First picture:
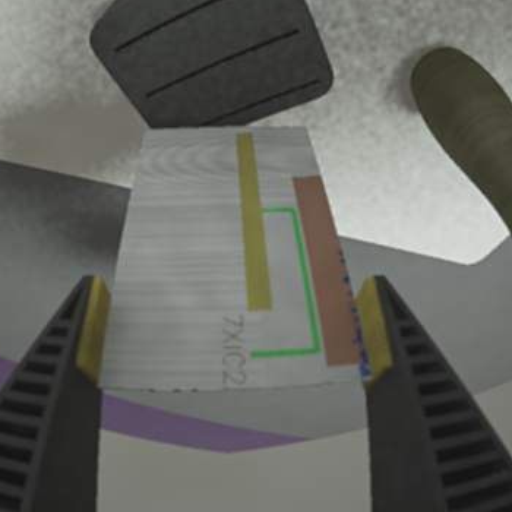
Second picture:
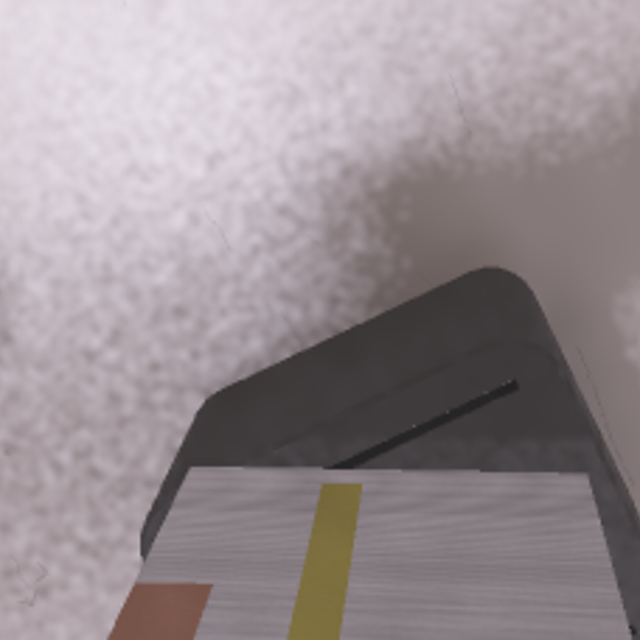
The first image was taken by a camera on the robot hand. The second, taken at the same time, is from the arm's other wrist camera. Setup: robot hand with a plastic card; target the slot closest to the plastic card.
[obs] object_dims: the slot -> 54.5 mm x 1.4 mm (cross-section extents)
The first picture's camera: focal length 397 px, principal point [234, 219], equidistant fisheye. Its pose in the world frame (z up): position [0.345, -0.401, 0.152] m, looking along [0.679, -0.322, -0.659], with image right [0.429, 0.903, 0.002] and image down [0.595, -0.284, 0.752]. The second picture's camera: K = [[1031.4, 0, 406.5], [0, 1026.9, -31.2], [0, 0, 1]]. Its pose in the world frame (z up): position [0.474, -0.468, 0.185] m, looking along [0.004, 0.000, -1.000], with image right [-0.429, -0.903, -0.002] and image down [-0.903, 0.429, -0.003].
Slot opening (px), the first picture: [244, 108]
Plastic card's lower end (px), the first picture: [226, 127]
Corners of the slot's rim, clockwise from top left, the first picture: [177, 134], [315, 80], [317, 83], [178, 136]
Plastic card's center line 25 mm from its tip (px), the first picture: [227, 176]
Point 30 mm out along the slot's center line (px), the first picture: [246, 165]
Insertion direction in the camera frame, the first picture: [0.00, -0.75, 0.66]
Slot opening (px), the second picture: [346, 465]
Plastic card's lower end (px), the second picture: [387, 472]
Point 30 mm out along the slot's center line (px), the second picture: [330, 591]
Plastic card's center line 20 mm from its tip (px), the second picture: [378, 560]
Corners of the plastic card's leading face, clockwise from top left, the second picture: [201, 465], [576, 472], [576, 479], [201, 472]
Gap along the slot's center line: 7.5 mm
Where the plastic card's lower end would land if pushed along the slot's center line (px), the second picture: [388, 447]
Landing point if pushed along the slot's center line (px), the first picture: [226, 115]

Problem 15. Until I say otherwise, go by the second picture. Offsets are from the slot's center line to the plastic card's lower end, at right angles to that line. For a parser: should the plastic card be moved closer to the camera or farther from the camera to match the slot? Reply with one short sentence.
It should be moved farther from the camera.

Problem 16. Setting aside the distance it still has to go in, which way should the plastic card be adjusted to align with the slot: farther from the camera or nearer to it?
Farther

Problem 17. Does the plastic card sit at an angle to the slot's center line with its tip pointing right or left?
Right

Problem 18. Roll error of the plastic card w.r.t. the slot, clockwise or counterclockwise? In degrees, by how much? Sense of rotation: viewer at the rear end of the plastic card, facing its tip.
25 degrees clockwise

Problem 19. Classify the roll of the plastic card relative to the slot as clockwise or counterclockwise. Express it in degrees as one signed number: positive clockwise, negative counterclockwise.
25

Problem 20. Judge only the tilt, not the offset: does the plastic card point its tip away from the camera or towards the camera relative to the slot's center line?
Towards

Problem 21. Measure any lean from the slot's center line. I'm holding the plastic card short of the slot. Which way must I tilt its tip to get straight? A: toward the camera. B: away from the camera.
B

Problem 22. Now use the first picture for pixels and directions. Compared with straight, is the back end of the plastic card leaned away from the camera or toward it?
Toward the camera
